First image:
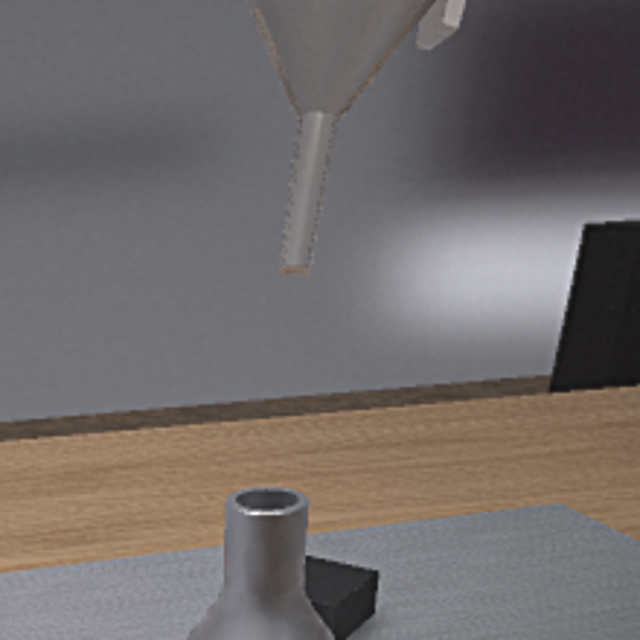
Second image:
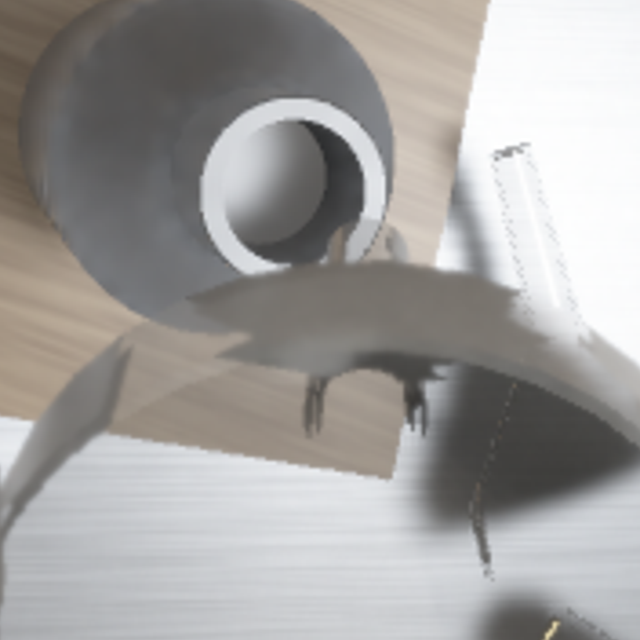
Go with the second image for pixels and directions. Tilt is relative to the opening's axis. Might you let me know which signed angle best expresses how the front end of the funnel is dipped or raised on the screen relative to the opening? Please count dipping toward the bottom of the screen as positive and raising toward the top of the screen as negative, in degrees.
-14°
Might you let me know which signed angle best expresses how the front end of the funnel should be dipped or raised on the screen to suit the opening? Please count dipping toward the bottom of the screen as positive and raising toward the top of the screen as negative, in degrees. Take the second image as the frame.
+14°
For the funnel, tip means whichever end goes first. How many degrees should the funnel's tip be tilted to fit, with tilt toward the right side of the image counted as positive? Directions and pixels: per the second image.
-13°
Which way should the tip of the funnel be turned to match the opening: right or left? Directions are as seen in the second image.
Left
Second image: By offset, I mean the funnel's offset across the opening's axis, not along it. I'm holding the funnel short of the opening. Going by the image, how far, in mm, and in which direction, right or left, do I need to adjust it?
4.1 mm, right
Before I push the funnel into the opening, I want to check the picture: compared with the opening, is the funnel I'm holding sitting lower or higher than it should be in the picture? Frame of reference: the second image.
lower
